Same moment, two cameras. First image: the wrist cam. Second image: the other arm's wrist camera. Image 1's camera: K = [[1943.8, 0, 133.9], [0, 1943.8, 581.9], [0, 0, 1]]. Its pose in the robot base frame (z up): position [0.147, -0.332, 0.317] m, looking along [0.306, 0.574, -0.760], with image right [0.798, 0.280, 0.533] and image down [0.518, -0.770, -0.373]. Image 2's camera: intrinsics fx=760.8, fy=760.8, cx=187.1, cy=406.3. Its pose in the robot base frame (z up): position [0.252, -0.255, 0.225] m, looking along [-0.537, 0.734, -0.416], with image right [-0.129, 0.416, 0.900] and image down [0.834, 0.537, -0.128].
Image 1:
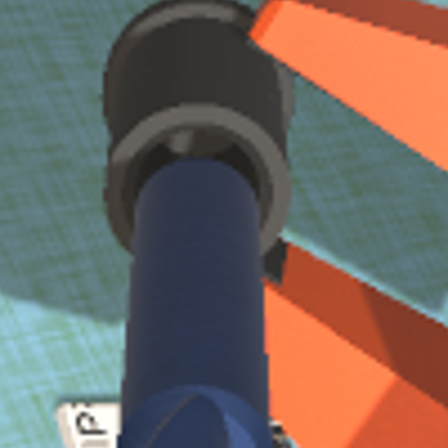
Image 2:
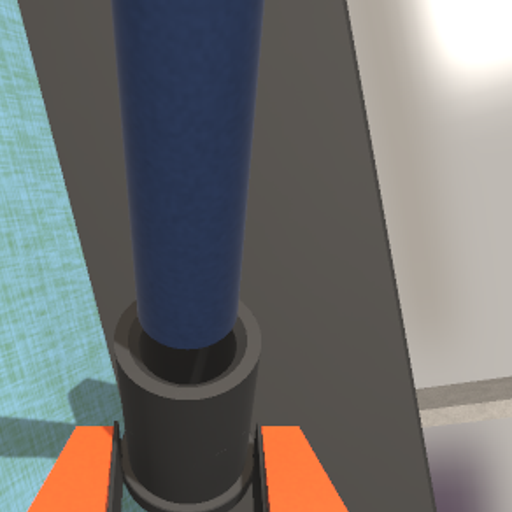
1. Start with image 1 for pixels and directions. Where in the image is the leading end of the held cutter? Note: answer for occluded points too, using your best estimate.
(197, 212)

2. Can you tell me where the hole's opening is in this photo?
(197, 195)

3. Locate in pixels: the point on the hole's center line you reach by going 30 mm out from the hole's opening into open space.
(196, 323)

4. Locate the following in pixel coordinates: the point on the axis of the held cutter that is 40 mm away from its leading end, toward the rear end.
(195, 400)

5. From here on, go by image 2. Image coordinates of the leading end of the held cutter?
(187, 315)

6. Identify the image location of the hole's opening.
(187, 338)

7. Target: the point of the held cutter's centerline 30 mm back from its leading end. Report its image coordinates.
(187, 101)

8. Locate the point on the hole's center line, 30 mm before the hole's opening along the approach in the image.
(187, 143)

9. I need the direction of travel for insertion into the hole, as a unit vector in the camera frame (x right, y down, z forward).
[0.00, 0.54, 0.84]

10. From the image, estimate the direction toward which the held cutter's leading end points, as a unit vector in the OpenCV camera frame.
[0.00, 0.54, 0.84]

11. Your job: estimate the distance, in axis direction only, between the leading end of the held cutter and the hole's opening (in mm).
4.6 mm

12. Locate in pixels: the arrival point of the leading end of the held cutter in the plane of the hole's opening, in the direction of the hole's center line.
(187, 338)

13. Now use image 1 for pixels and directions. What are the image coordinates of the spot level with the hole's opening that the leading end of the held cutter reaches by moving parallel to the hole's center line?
(197, 195)

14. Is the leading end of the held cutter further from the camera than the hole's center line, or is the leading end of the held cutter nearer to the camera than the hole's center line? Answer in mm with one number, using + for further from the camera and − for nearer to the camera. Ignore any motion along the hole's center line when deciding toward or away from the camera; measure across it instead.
0.0
